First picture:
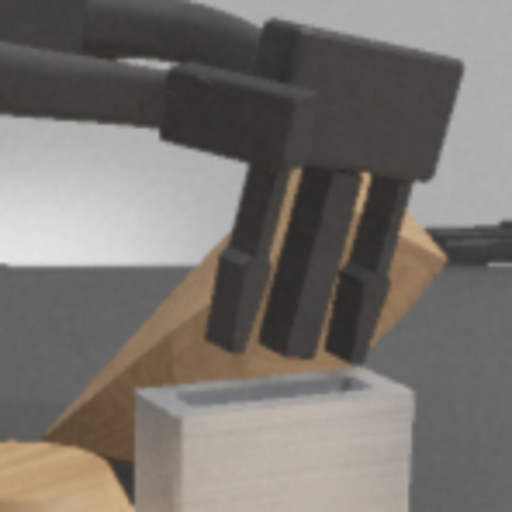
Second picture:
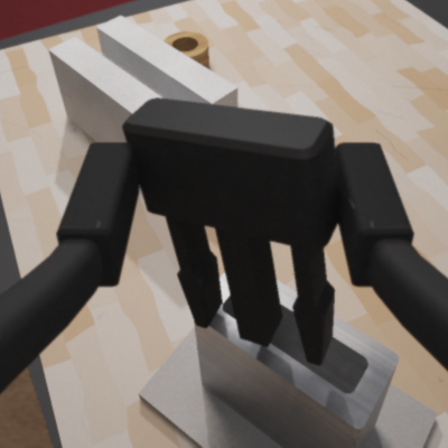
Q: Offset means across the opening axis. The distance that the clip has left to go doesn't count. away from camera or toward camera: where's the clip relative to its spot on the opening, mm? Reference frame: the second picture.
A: toward camera, 2.2 mm
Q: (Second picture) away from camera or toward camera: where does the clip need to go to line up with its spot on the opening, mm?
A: away from camera, 2.2 mm
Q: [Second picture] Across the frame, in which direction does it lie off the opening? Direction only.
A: left
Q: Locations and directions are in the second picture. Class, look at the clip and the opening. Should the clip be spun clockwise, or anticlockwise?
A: clockwise
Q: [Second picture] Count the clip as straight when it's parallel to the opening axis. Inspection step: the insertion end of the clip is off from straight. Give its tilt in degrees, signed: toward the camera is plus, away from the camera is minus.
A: 9°
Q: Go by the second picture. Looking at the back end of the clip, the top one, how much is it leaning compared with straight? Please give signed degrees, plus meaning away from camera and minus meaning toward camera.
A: +9°
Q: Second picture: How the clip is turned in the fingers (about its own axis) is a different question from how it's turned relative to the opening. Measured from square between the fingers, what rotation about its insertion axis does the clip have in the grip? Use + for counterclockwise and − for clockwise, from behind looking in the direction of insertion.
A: -27°
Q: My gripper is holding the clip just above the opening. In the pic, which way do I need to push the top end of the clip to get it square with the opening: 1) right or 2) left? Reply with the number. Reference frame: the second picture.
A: 1
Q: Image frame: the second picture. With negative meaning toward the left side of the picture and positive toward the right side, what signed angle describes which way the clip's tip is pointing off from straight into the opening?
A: +9°
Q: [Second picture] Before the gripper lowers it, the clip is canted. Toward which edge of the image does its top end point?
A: Left
